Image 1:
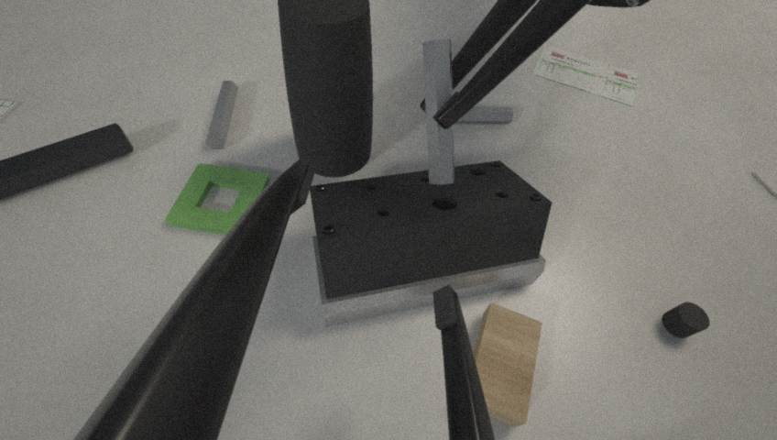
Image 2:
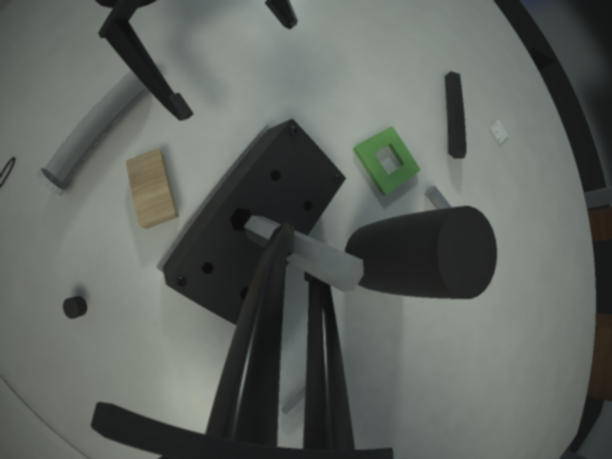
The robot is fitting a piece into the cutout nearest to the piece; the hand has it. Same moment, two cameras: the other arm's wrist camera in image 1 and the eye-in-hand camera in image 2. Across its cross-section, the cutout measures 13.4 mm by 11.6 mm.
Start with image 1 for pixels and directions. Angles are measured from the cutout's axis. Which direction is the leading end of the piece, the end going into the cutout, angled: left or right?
right

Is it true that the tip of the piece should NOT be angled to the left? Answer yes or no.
no

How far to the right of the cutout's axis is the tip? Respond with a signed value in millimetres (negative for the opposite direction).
-1.9

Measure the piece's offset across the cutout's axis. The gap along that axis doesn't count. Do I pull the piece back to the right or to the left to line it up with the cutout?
right

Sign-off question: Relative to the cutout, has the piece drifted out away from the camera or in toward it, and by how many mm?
Out away from the camera, 4.1 mm

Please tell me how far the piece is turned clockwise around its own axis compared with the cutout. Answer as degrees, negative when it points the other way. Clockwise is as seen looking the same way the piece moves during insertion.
0

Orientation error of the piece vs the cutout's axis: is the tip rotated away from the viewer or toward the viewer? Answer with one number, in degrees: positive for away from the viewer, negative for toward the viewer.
-14

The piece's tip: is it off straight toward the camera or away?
Toward, by 14°.

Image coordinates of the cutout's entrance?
(444, 203)

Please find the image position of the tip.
(442, 181)

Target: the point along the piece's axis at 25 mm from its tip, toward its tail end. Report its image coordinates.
(440, 127)

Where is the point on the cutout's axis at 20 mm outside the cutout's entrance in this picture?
(447, 164)

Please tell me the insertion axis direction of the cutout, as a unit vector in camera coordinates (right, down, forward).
[0.03, 0.84, 0.55]

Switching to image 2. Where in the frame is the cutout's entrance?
(241, 220)

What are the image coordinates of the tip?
(255, 227)

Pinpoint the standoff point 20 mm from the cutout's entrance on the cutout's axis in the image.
(256, 224)

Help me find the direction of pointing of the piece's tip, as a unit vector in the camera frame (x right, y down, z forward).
[-0.67, -0.28, 0.69]

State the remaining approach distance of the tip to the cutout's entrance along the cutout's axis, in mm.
9.5 mm

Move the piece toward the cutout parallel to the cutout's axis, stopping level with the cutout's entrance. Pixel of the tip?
(248, 225)

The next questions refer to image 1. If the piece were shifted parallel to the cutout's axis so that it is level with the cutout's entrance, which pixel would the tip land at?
(441, 199)

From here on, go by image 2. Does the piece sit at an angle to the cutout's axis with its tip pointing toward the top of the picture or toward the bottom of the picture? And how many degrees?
5 deg up

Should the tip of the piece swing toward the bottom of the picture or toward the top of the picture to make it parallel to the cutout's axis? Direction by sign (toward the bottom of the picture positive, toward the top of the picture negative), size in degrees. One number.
5
